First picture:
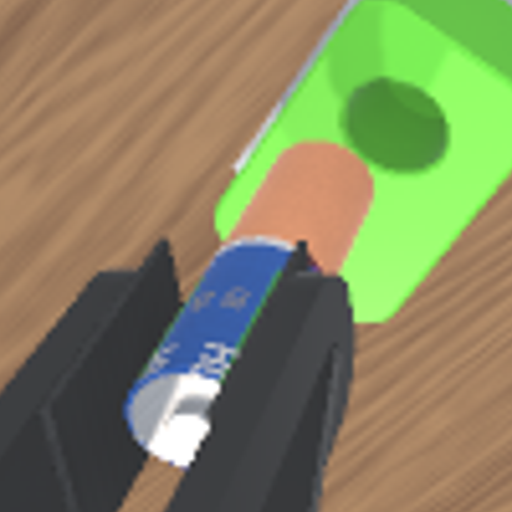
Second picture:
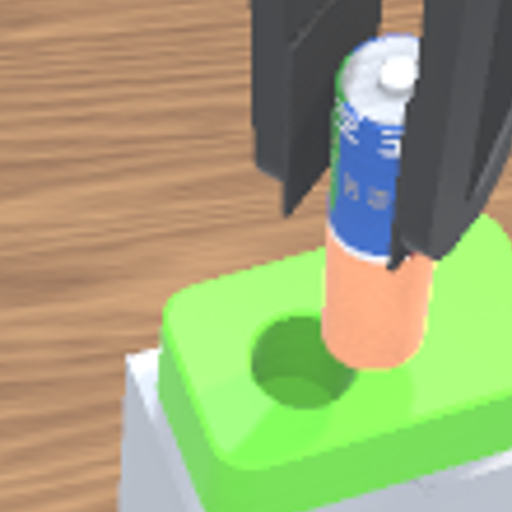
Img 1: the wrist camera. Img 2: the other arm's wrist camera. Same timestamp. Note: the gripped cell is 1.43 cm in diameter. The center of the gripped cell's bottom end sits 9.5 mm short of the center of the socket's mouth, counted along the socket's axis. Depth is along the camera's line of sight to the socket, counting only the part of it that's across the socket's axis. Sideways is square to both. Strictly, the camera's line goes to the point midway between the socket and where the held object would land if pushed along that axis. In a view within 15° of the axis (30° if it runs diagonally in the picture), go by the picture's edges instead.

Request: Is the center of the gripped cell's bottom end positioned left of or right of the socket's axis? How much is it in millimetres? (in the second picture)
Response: Right, 8.4 mm
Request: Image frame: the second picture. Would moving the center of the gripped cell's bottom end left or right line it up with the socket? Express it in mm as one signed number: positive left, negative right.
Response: 8.4
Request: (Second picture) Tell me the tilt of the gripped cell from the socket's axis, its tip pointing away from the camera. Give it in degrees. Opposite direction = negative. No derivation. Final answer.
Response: -1
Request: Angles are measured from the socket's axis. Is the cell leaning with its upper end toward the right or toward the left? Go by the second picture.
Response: Its upper end is leaning toward the left.
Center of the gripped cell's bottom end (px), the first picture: (323, 183)
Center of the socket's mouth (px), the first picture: (395, 128)
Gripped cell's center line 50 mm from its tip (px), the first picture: (193, 422)
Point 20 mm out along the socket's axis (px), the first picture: (345, 200)
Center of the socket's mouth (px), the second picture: (303, 359)
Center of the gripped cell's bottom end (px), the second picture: (372, 329)
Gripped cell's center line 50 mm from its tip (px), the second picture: (398, 80)
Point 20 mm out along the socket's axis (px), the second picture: (320, 281)
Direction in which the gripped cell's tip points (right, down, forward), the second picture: [0.09, 0.41, 0.91]
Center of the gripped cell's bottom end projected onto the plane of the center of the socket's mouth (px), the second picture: (363, 364)
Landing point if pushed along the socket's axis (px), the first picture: (348, 149)
